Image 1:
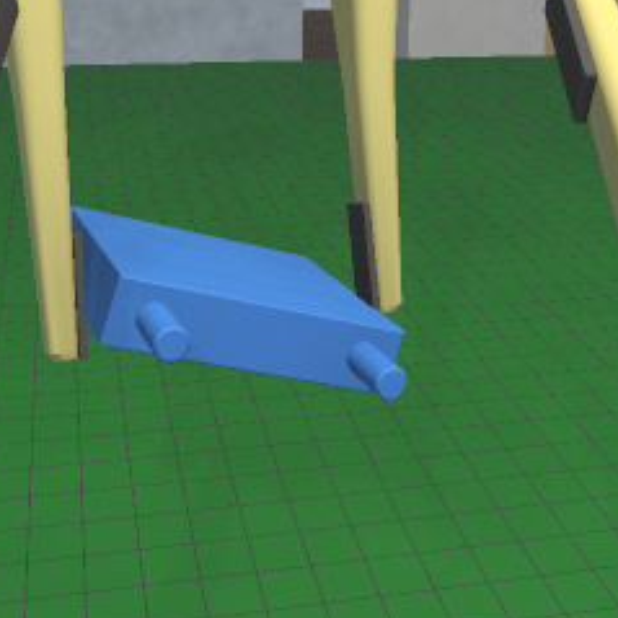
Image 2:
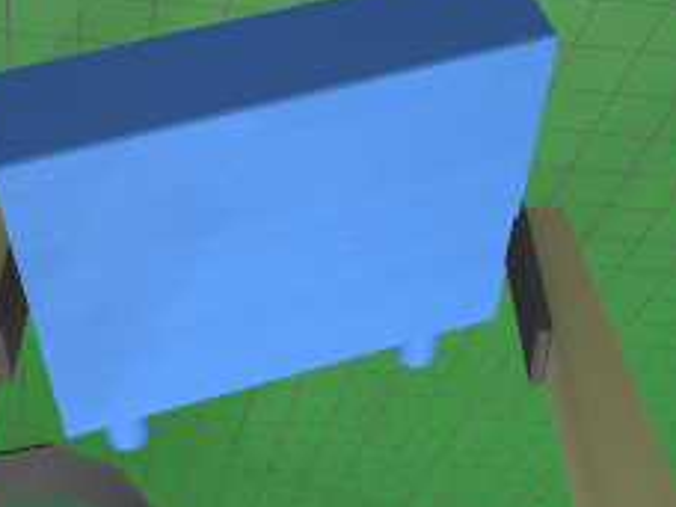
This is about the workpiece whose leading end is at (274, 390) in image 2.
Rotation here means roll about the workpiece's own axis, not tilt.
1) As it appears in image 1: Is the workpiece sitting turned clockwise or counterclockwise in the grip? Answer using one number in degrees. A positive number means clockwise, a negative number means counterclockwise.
18

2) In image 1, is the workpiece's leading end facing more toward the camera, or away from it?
toward
